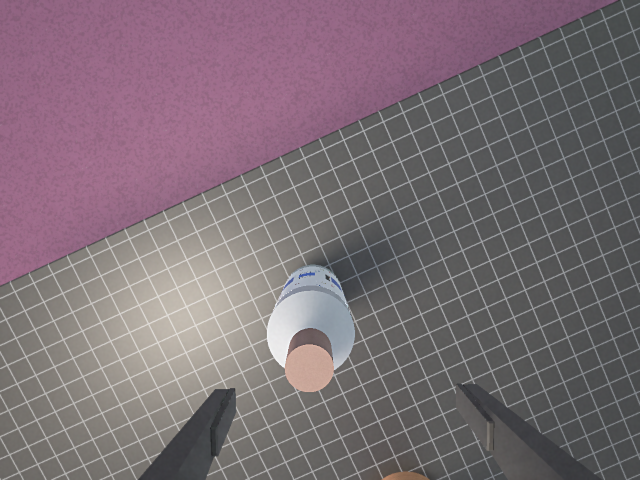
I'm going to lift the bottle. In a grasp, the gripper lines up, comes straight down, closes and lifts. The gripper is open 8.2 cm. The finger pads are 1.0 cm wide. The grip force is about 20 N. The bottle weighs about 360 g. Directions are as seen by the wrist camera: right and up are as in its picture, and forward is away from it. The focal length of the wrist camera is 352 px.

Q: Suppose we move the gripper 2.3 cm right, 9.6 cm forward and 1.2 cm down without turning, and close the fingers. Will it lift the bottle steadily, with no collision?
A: No
